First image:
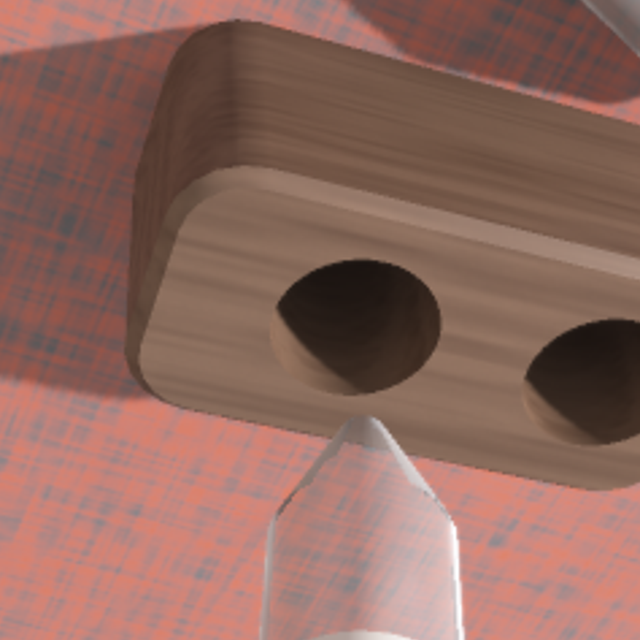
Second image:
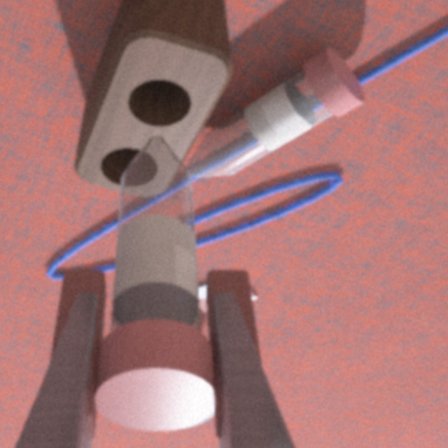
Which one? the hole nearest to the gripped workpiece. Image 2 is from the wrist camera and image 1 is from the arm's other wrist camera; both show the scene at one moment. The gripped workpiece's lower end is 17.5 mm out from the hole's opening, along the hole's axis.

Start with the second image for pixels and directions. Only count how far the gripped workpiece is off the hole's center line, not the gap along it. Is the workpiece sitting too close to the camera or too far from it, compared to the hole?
Too close
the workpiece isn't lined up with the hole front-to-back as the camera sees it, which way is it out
forward, toward the camera
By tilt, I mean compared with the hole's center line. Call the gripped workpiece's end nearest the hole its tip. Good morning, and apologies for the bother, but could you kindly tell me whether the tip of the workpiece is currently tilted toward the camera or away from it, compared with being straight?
Away
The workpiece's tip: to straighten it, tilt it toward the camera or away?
Toward, by 5°.
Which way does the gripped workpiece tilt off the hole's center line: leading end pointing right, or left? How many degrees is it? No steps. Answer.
Left, 1°
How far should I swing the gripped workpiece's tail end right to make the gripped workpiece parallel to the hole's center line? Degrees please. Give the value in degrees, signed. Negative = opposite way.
-1
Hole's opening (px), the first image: (356, 329)
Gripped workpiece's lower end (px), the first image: (362, 432)
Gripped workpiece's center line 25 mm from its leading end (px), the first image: (361, 603)
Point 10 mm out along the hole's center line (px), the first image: (363, 384)
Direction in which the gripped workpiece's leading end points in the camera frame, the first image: [0.00, -0.57, 0.82]
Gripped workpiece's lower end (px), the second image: (156, 141)
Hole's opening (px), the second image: (159, 103)
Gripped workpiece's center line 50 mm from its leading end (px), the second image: (156, 286)
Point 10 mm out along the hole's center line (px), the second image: (158, 125)
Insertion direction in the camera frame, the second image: [0.02, -0.64, 0.76]
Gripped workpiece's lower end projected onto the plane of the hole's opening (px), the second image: (158, 102)
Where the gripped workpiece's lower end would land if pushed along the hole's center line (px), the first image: (350, 332)
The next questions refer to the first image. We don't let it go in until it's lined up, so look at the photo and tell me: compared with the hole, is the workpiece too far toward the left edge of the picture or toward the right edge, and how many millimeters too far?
Toward the left edge, 0.7 mm
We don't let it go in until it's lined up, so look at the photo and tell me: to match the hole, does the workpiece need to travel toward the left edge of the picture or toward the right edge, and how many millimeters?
Toward the right edge, 0.7 mm
